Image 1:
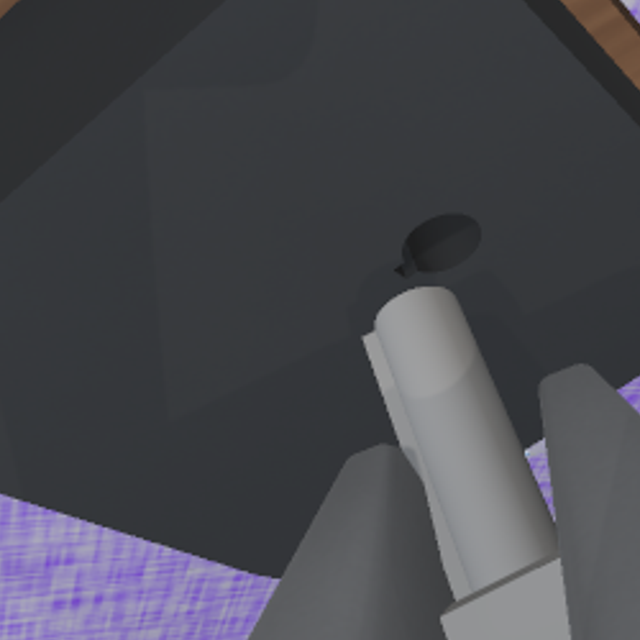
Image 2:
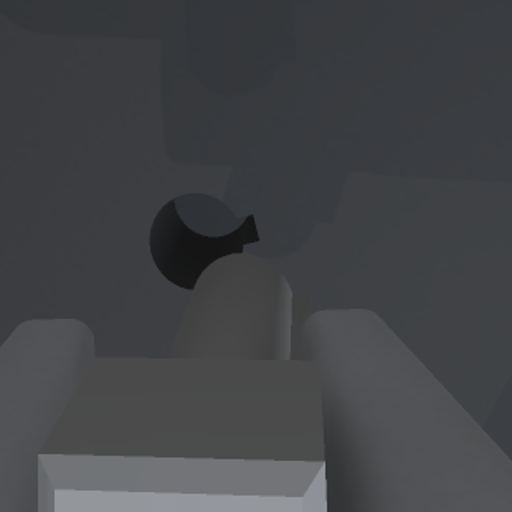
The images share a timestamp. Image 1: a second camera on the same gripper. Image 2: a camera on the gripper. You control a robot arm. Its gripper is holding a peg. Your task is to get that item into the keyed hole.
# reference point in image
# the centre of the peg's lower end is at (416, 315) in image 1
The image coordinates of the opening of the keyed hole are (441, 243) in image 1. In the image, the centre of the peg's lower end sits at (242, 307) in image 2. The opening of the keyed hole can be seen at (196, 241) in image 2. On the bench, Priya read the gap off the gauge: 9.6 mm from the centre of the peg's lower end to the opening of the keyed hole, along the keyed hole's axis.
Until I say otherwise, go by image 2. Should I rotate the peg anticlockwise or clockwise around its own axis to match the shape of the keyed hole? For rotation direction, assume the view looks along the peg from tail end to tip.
anticlockwise
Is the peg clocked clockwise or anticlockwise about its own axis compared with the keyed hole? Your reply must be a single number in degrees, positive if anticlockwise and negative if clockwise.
-12
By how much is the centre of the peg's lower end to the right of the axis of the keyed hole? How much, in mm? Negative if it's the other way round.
5.6
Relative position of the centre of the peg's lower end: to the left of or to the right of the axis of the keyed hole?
right
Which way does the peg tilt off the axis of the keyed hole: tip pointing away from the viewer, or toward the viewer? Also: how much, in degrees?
away, 1 degree
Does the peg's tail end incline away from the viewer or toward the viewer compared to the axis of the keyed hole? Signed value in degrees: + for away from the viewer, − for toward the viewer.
-1
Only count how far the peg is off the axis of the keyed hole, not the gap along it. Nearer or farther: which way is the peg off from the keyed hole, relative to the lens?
Farther
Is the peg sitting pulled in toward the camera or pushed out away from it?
Pushed out away from the camera, 1.6 mm.
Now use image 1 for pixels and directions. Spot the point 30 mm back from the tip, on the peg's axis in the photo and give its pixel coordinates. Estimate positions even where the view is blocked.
(522, 578)
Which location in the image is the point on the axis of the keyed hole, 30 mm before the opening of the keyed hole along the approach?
(539, 471)
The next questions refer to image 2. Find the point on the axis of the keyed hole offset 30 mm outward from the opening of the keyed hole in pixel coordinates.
(154, 356)
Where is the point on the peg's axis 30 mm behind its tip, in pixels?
(212, 460)
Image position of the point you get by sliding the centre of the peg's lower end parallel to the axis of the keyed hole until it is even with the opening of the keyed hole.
(247, 274)
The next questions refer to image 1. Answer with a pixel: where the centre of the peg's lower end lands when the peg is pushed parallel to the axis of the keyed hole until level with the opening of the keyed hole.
(391, 250)
